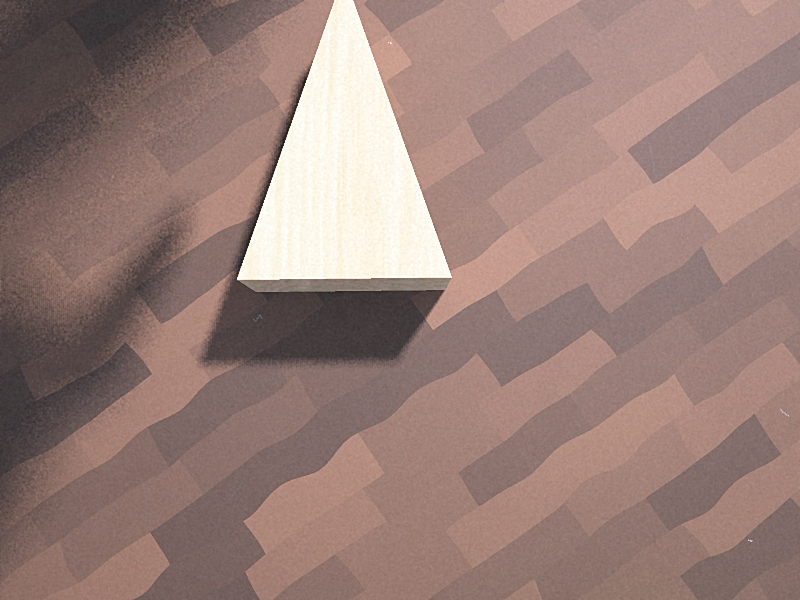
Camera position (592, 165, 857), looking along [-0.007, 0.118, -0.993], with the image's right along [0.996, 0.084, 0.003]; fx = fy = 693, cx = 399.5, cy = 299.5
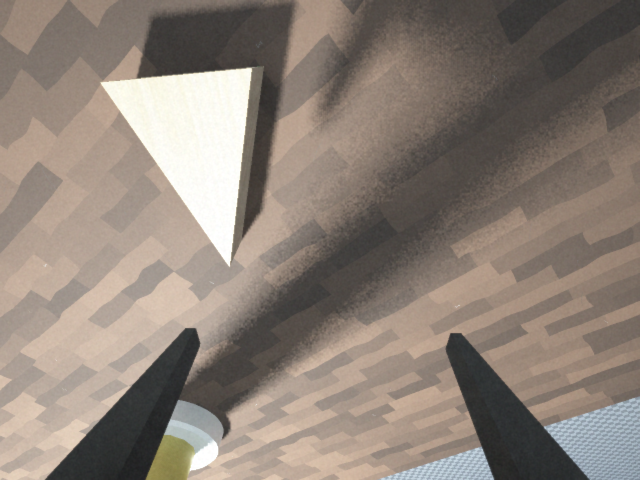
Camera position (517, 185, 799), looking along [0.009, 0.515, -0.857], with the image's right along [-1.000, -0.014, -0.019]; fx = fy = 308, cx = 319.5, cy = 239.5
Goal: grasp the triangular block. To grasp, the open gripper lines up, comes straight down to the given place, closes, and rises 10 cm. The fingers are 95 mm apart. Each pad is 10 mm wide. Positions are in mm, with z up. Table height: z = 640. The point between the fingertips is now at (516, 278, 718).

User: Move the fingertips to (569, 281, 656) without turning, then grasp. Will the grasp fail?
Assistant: No.
